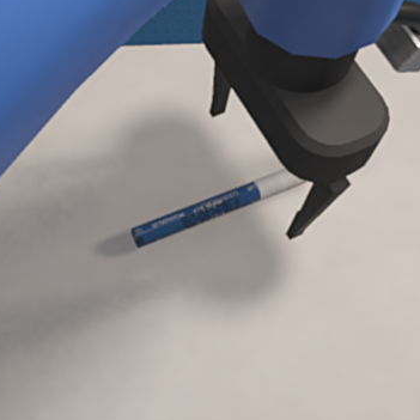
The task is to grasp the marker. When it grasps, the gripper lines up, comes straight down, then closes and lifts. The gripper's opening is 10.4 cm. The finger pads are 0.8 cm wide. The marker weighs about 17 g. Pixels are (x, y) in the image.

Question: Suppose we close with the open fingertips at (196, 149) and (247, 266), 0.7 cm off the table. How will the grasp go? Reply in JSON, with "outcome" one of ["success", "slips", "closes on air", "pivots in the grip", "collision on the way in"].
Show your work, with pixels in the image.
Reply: Way in: clear.
The fingers overlap it by 0.9 cm from their tips.
Width at the pads: 1.6 cm
Once gripped, the pads press on it about 5° from head-on.
Weight: about 17 g
Center of mass: (220, 204), 0.0 cm horizontally from the middle of where it's gripped
The pads can hold that.
Answer: {"outcome": "success"}
